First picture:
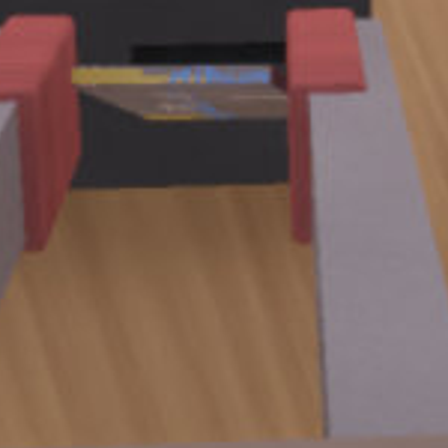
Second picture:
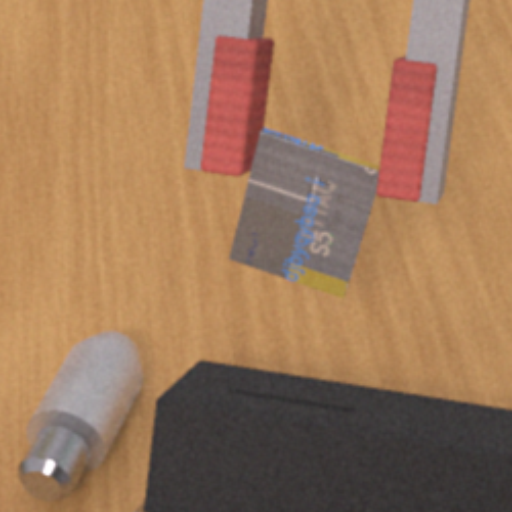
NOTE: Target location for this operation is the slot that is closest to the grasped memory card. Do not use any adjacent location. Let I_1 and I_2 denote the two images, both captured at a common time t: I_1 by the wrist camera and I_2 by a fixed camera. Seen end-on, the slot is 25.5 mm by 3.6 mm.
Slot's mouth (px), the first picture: (213, 54)
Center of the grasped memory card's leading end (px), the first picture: (233, 111)
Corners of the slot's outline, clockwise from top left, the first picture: (130, 45), (296, 41), (296, 63), (131, 67)
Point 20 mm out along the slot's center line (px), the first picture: (207, 99)
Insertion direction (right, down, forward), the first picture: [-0.04, -0.21, 0.98]
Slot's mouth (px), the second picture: (290, 400)
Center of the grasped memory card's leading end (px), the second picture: (287, 276)
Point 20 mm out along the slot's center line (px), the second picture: (302, 302)
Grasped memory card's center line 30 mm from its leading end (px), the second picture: (320, 157)
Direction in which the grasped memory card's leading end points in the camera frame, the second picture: [-0.22, 0.79, 0.58]
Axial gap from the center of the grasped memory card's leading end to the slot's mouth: 24.7 mm
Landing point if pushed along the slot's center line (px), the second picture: (272, 397)
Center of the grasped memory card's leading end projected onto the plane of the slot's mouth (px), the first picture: (238, 54)
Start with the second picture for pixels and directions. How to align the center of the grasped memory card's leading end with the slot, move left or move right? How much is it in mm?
Right, 3.8 mm
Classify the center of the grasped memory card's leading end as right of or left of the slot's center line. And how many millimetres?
Left, 3.8 mm
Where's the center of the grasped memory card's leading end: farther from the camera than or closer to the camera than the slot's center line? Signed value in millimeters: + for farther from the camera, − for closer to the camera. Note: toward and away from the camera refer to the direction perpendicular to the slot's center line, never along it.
+0.6
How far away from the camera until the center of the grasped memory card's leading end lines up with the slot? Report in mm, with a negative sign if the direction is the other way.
-0.6
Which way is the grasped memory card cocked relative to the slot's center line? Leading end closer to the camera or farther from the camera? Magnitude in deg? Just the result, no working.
Farther, 29°
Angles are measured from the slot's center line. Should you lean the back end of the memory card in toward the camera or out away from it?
away
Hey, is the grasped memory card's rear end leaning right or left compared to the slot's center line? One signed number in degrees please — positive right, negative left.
+7
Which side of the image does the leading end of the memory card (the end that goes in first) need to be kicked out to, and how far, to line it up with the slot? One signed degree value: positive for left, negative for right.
-7°
